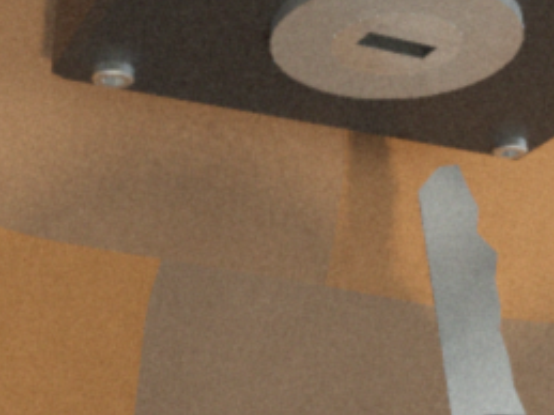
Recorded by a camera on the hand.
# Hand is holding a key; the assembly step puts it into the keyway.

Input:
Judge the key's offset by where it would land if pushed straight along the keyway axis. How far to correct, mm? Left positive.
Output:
5 mm
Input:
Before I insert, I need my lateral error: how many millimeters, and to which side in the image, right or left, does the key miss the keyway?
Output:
5 mm, right
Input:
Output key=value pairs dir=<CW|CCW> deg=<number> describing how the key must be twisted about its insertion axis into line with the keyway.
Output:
dir=CW deg=30
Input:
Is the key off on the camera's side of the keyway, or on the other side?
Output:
the other side
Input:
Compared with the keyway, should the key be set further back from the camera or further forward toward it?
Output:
Further forward
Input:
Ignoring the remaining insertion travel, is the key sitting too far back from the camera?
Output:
Yes.
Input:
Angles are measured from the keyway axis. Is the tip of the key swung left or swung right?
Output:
It's swung left.
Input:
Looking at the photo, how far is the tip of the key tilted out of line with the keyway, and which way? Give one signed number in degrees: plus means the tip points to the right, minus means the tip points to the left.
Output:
-4°
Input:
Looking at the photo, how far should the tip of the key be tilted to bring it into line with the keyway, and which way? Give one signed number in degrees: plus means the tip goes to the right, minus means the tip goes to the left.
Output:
4°
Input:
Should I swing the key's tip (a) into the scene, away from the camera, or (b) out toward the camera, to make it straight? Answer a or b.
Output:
b
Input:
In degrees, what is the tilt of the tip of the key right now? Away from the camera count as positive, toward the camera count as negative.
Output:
+12°
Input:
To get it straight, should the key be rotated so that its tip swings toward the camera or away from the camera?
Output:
Toward the camera
